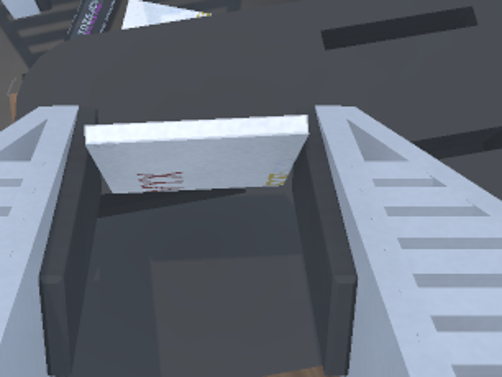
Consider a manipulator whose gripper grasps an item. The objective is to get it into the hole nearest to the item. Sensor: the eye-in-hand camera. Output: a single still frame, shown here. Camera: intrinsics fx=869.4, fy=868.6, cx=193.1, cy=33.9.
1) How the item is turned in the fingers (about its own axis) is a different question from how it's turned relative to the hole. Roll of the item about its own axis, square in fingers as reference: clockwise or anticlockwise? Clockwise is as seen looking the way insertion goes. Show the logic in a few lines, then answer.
Across its leading end, its midline runs from (113, 186) to (282, 178)
Square in the fingers, that would run from (113, 182) to (282, 182)
So it's rolled about 3° anticlockwise
Answer: Anticlockwise
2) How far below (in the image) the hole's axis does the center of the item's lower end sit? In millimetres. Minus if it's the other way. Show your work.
Leading end at (197, 182), hole at (161, 195)
Gap along the axis ≈ 8.4 mm
Pushed straight in, it lands at (197, 192)
Its miss has a component of 3.4 px toward the top of the picture
Scale that way ≈ 6.65 px/mm
Offset = 3.4 / 6.65 = 0.5 mm
Answer: -0.5
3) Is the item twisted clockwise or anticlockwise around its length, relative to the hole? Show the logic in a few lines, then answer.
Across its leading end, its midline runs from (113, 186) to (282, 178)
Matched to the hole, that would run from (113, 196) to (280, 168)
So it's rolled about 7° clockwise
Answer: Clockwise
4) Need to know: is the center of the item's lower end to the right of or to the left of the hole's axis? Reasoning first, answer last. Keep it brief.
Leading end at (197, 182), hole at (161, 195)
Gap along the axis ≈ 8.4 mm
Pushed straight in, it lands at (197, 192)
Its miss has a component of 35.8 px to the right
Scale that way ≈ 6.63 px/mm
Offset = 35.8 / 6.63 = 5.4 mm
Answer: Right
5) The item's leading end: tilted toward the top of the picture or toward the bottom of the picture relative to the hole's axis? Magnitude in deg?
0°
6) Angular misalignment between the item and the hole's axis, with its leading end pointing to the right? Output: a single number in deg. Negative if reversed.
0
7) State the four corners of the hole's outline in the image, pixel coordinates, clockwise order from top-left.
(76, 198), (241, 170), (246, 192), (79, 221)
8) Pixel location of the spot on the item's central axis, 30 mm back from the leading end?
(196, 133)
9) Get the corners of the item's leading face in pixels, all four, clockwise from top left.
(112, 179), (281, 170), (282, 185), (113, 193)
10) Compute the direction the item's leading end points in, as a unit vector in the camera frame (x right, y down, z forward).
[0.01, 0.34, 0.94]
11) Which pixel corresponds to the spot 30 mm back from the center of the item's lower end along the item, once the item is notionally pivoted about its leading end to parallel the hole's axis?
(198, 133)
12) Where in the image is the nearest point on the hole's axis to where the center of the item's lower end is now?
(159, 186)
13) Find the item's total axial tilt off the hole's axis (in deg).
0°
